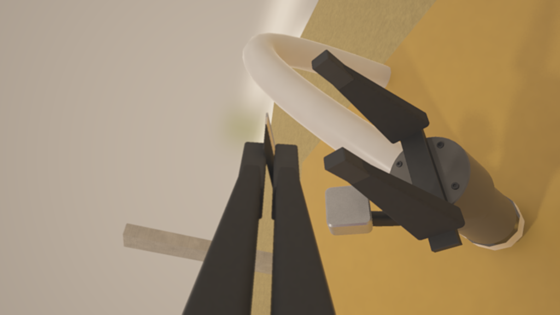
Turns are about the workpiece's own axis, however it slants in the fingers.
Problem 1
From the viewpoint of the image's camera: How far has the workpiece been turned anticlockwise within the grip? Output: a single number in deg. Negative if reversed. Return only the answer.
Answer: 14
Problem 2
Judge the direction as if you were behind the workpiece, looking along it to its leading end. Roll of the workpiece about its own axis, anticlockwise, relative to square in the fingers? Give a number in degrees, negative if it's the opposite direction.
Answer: 14
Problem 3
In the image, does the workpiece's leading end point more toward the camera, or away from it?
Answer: away
